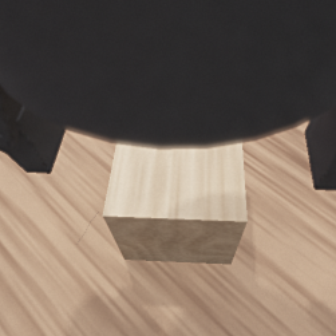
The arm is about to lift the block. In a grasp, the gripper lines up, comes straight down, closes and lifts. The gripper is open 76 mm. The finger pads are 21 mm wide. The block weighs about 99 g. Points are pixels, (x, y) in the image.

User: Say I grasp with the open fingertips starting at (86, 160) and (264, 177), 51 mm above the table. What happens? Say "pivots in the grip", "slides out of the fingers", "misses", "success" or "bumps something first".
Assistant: success
